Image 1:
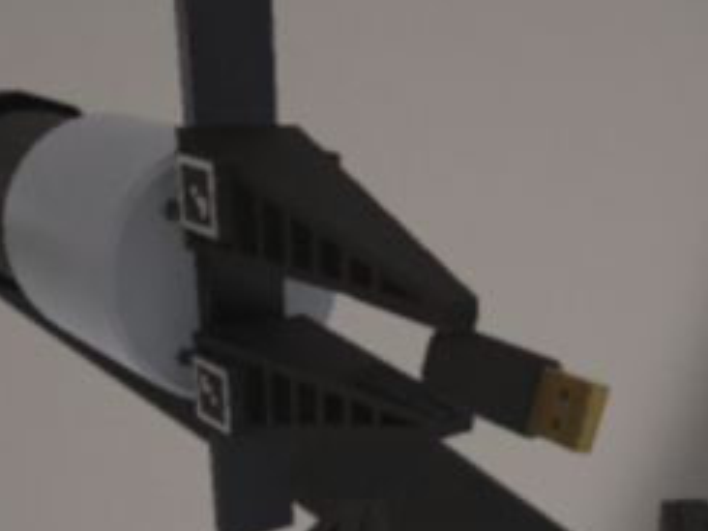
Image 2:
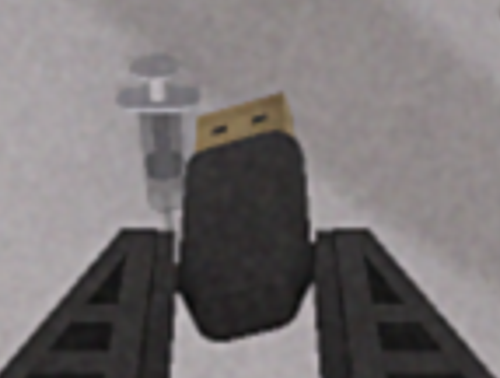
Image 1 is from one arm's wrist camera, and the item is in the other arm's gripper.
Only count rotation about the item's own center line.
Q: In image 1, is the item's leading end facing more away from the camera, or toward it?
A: Toward
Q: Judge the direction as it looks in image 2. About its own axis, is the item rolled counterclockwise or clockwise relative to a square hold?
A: Counterclockwise
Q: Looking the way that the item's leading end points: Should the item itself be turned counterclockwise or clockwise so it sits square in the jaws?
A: Clockwise
